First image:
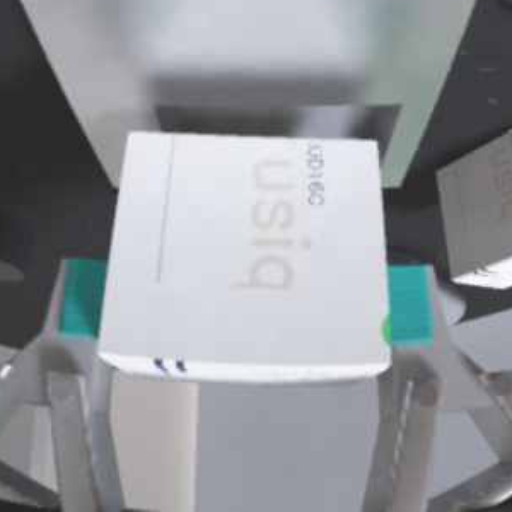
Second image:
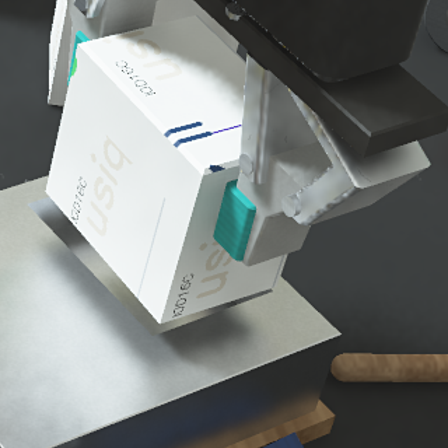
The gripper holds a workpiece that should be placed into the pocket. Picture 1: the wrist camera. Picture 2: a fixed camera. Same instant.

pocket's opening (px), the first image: (277, 148)
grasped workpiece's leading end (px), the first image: (251, 171)
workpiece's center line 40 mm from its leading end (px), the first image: (245, 349)
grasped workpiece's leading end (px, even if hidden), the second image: (158, 241)
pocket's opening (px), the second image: (148, 246)
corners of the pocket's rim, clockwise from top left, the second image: (26, 204), (144, 166), (273, 291), (152, 336)
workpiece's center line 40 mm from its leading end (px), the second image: (194, 109)
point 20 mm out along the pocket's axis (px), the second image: (163, 183)
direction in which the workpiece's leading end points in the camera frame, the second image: [-0.11, 0.72, 0.69]
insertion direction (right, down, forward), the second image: [-0.09, 0.73, 0.68]
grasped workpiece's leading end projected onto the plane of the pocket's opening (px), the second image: (152, 265)
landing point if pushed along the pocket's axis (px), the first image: (252, 141)

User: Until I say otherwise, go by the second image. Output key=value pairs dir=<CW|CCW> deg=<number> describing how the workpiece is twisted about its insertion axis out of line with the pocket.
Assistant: dir=CW deg=2

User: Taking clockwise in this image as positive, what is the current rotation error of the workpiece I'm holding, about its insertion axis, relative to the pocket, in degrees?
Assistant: +2°

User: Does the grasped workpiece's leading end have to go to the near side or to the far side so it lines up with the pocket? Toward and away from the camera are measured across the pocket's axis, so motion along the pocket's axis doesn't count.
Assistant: far side

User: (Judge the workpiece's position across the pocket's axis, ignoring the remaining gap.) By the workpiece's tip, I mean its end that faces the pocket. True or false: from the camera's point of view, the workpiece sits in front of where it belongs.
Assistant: True

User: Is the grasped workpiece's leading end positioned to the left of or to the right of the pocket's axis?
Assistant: right

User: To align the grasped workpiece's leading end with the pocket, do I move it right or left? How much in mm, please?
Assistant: left, 2.1 mm

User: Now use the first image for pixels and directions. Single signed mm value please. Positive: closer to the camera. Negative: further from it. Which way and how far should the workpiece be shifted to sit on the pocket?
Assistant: -3.0

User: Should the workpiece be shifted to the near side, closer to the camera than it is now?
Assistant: No
